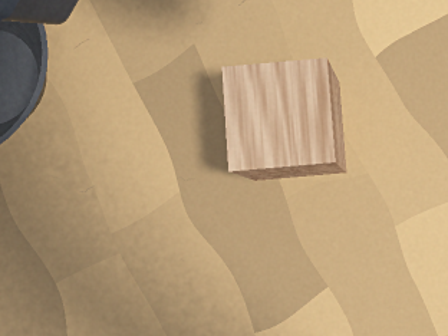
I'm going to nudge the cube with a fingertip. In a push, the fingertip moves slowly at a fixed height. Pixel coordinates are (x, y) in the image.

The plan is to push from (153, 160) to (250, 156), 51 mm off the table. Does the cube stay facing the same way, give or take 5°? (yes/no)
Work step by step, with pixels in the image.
In the image, it goes mostly right.
The center of mass is at (288, 123). Projected to the push's height, it's at (281, 117).
The push's line passes below the center of mass.
Pushing right, below the center of mass, turns it counterclockwise.
Answer: no
